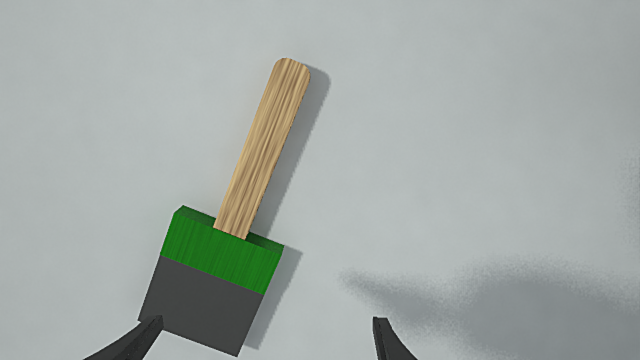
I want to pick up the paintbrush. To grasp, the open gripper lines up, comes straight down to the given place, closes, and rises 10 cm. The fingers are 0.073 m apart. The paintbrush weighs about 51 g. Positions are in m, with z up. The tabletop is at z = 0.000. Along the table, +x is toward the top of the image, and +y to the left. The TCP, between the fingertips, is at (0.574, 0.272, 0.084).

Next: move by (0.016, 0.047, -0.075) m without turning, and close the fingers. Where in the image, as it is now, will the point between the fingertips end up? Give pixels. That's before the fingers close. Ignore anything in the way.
(200, 208)

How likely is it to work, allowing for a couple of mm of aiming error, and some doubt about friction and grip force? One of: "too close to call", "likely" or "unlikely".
likely
